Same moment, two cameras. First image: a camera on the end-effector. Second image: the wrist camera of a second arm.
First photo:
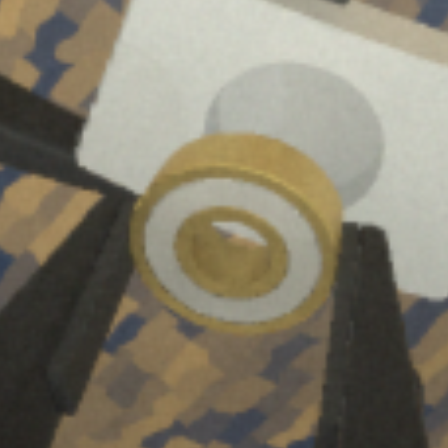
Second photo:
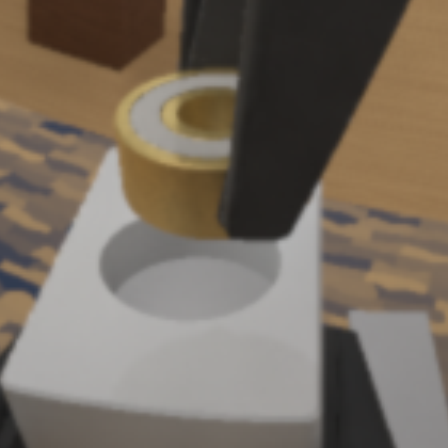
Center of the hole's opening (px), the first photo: (292, 144)
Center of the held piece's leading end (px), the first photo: (246, 216)
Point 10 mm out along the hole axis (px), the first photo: (281, 178)
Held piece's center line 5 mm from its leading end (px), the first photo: (237, 237)
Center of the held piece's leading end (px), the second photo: (218, 181)
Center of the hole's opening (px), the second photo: (189, 259)
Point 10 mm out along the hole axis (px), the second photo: (183, 193)
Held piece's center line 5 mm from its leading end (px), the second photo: (216, 142)
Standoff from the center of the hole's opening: 13 mm
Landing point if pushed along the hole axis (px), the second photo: (226, 272)
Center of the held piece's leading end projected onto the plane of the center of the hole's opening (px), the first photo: (265, 168)
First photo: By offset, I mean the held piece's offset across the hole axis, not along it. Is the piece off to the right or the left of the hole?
It's off to the left.
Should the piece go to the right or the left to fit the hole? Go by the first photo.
It should go to the right.
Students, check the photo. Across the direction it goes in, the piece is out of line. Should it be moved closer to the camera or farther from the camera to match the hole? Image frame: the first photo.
Closer
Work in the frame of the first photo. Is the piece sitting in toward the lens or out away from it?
out
